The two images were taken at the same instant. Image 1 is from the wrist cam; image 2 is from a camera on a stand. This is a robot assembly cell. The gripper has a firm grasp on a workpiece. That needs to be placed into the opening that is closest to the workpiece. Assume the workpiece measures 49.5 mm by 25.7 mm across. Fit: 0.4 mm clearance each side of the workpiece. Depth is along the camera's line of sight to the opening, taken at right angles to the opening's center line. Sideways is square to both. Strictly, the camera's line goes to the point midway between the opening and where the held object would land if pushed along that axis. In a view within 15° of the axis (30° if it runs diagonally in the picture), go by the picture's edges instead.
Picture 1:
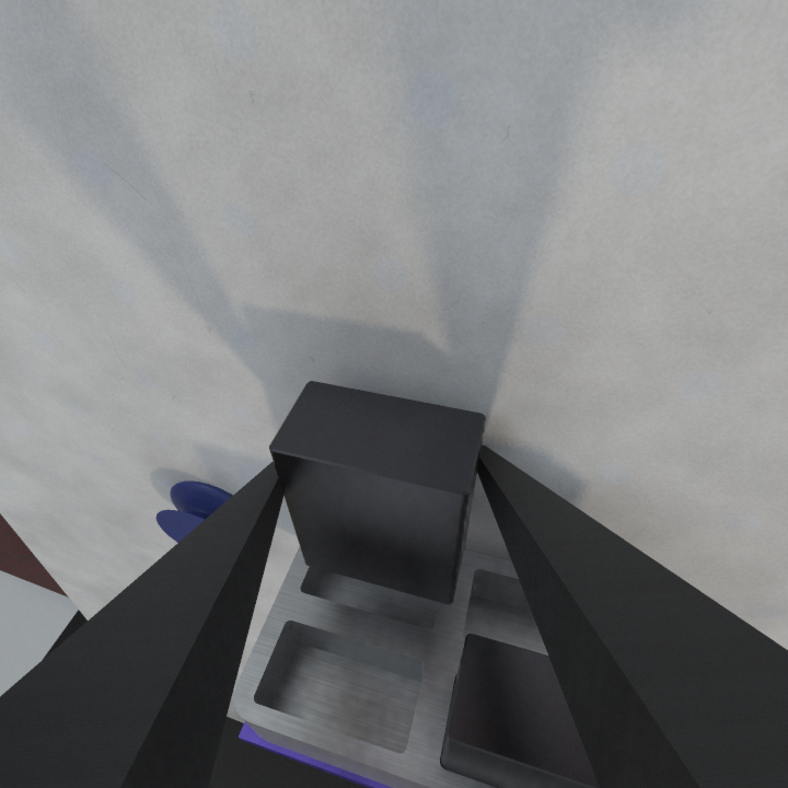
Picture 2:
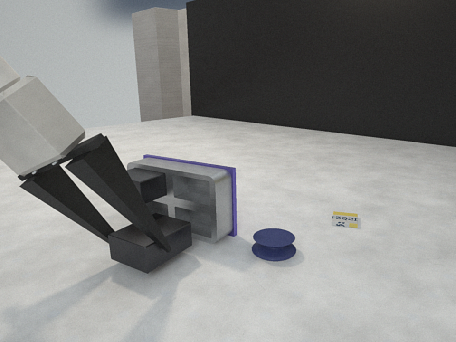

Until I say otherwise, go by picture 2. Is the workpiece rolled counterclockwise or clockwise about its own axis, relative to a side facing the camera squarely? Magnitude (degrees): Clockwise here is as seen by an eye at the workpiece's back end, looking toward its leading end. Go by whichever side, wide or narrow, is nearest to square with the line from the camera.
Clockwise, 33°
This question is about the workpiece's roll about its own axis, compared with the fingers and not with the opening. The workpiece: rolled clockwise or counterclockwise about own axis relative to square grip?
Clockwise
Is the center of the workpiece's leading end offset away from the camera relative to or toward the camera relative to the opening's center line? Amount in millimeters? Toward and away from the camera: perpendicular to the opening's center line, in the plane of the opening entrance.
Away, 4 mm
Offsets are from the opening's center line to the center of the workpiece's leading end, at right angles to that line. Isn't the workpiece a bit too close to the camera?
No
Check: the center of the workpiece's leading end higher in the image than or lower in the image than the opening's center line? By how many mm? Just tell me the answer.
Higher, 3 mm
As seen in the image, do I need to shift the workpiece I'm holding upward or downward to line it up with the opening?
downward
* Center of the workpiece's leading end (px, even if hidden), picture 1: (387, 549)
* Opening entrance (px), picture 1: (375, 575)
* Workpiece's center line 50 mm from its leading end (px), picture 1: (381, 456)
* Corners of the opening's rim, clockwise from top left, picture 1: (325, 528), (448, 560), (433, 630), (298, 591)
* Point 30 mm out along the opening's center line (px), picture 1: (371, 535)
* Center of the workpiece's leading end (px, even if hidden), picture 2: (173, 228)
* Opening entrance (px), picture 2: (192, 222)
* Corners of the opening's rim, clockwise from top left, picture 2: (174, 206), (210, 215), (211, 238), (175, 228)
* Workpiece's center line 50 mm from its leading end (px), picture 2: (135, 248)
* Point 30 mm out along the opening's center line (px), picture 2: (173, 232)
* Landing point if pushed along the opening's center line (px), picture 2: (188, 220)
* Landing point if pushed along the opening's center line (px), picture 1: (389, 580)
